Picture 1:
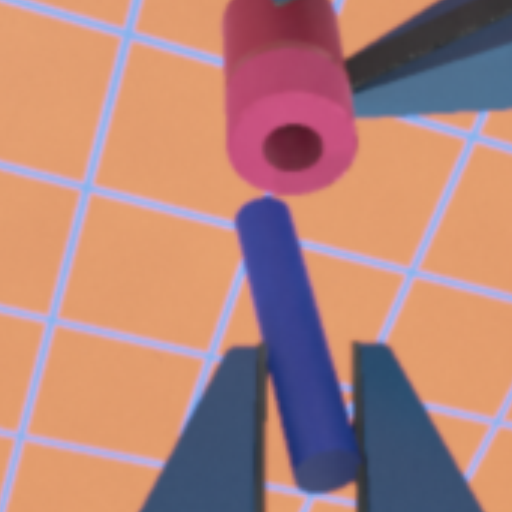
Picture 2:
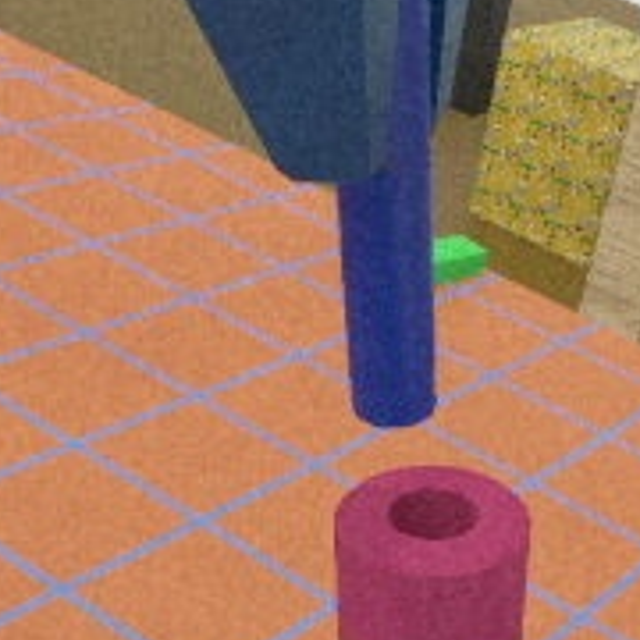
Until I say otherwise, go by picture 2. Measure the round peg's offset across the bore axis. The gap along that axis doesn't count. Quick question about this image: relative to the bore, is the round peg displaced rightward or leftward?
It's displaced leftward.
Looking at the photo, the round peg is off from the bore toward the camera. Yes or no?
No
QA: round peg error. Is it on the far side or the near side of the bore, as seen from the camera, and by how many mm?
Far side, 4.5 mm
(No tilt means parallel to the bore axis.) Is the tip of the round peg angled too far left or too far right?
Too far right
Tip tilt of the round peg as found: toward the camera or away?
As found, the tip is tilted 7° away from the camera.
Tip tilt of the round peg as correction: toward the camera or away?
As correction, the tip should be tilted 7° toward the camera.
